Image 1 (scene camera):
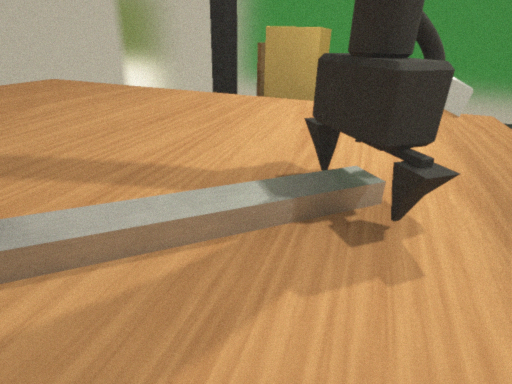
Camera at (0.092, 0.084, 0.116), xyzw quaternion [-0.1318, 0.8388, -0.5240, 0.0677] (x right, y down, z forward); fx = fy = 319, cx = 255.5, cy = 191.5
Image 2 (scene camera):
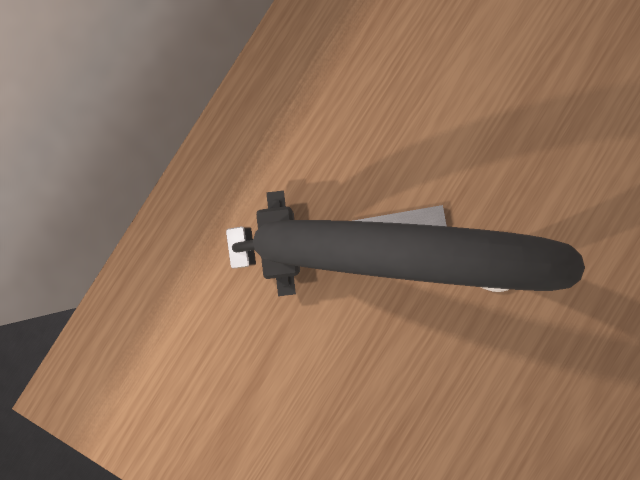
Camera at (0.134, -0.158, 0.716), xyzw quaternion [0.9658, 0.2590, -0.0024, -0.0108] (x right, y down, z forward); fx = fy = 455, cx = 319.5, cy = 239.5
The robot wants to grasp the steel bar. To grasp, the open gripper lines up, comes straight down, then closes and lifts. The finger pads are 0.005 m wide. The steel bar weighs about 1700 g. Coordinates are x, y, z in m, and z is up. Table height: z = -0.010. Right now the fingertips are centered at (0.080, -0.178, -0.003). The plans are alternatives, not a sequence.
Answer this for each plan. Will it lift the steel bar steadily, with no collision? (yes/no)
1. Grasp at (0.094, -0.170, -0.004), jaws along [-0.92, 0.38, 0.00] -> no
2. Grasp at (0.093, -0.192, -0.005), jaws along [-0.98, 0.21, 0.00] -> no
